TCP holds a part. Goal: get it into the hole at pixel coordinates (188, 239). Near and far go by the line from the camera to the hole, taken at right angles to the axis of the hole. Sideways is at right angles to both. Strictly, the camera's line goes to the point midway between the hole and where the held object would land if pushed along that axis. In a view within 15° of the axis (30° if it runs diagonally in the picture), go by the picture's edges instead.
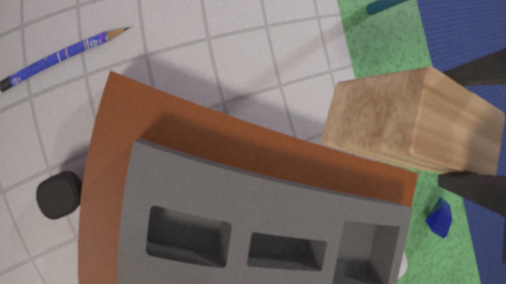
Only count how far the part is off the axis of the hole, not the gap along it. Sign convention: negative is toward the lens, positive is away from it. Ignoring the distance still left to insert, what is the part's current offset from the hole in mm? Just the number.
26.5
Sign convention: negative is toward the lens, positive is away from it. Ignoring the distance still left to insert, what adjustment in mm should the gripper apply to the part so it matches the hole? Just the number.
-26.5
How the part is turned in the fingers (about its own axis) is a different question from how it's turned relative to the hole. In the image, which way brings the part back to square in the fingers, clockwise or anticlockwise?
anticlockwise
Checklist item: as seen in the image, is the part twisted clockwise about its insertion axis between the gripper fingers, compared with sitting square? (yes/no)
Yes
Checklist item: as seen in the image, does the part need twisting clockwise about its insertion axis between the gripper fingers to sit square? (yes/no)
No
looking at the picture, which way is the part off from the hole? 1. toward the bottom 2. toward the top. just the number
2
